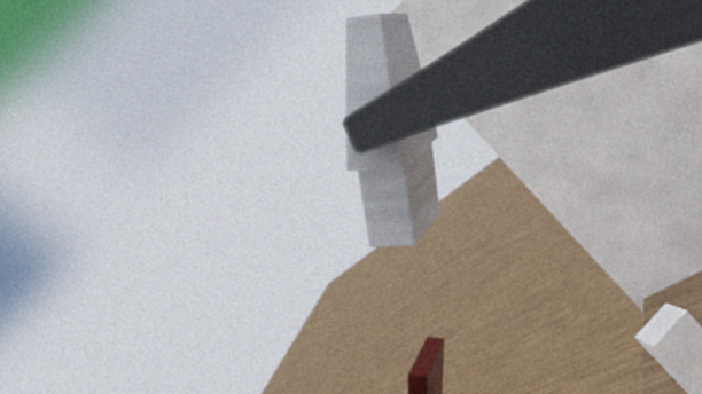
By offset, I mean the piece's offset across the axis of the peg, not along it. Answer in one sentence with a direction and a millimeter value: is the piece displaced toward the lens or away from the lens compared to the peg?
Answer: It is displaced 7 mm away from the lens.
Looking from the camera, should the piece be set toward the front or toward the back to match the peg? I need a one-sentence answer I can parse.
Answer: It should be set toward the front.
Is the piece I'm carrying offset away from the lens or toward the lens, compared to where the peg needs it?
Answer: It's offset away from the lens.
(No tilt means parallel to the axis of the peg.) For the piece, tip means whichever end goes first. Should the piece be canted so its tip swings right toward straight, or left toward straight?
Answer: Left
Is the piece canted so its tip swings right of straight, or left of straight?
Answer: Right
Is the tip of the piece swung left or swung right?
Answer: It's swung right.
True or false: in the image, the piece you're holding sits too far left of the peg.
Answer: True
